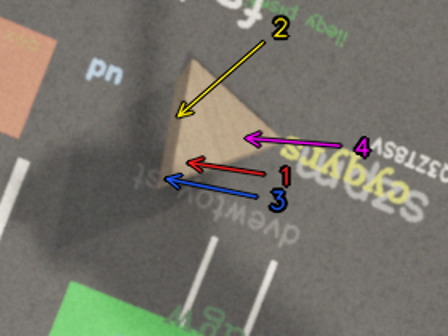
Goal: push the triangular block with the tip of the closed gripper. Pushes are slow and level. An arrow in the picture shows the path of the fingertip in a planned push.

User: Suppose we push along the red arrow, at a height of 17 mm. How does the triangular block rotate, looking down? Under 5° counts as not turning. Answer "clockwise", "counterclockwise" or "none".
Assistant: clockwise
